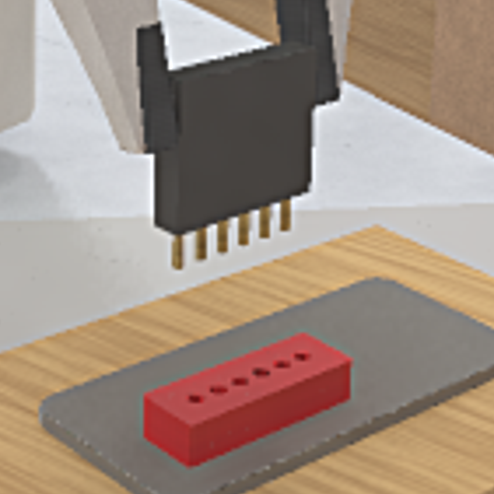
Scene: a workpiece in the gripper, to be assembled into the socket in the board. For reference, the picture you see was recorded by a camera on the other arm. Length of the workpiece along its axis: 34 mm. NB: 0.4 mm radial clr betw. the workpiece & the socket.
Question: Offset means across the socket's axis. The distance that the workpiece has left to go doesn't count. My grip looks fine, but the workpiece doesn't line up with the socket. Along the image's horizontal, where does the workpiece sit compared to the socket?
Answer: To the left of it.
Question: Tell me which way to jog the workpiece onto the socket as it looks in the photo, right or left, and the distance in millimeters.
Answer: Right, 4.0 millimeters
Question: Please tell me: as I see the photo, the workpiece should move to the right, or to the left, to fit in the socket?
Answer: To the right
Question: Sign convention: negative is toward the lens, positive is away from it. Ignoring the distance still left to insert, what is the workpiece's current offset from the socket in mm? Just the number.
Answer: -1.9
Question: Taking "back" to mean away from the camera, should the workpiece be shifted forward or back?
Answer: back
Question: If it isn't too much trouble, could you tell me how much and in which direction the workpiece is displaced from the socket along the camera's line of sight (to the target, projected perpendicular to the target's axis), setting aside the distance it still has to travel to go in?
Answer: 1.9 mm toward the camera
